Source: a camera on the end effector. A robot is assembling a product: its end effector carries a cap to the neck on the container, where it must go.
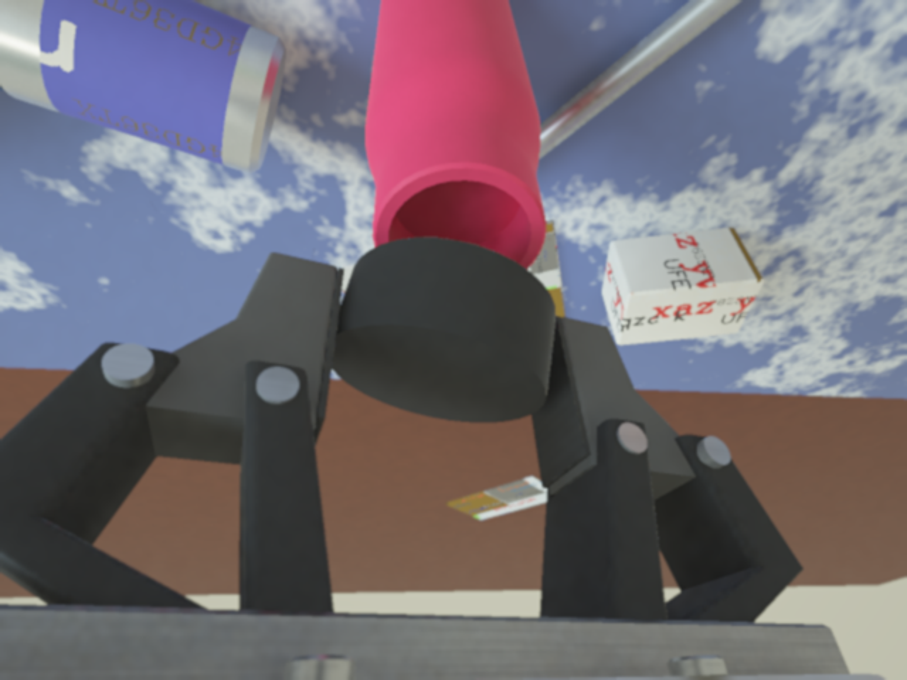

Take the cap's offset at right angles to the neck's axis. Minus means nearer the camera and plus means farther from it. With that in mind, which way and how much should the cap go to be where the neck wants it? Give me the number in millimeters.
-9.5 mm
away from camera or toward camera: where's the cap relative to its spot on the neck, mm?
away from camera, 9.5 mm
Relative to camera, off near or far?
Far
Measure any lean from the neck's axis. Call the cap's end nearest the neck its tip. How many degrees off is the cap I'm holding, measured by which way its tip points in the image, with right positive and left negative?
14°
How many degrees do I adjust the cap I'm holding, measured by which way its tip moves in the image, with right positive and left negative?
-14°
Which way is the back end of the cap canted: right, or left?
It's canted left.
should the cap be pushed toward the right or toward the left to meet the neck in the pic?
toward the right
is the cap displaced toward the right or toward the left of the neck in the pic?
toward the left
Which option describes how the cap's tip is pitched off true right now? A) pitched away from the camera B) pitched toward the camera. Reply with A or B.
B
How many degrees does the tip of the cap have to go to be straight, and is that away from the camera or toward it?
9°, away from the camera
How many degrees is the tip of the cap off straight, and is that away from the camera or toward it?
9°, toward the camera
